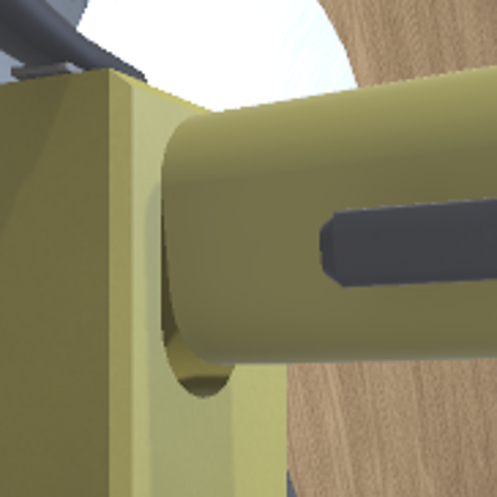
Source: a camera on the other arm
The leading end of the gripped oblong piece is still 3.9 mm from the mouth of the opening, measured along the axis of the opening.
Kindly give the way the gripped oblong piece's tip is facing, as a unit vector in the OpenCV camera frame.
[-0.80, -0.01, 0.60]

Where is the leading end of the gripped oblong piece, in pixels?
[215, 240]

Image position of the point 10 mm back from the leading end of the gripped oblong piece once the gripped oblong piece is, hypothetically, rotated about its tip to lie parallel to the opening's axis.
[294, 235]

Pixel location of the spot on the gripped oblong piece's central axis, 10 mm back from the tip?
[287, 234]

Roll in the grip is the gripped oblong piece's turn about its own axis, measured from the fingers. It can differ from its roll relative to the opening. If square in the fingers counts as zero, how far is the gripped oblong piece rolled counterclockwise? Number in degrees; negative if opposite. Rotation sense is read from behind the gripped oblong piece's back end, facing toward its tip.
-3.0

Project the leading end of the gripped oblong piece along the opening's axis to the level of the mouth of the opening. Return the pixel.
[185, 242]

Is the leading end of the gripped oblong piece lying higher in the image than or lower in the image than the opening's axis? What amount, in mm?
Higher, 3.3 mm

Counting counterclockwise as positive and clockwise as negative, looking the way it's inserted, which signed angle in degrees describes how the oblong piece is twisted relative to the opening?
8.4°

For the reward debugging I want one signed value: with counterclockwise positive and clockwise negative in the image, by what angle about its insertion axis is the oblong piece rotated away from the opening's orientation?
8.4°

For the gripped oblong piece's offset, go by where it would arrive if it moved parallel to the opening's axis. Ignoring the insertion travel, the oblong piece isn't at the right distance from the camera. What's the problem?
It's too close to the camera.

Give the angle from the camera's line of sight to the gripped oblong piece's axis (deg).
52.1°

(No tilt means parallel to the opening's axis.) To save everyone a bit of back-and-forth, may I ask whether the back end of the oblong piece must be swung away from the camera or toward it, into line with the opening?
Away

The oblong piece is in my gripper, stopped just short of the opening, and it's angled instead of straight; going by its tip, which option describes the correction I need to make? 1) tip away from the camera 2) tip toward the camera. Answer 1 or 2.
2

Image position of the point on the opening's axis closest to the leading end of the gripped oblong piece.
[232, 269]

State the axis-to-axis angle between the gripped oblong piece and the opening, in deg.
8.9°
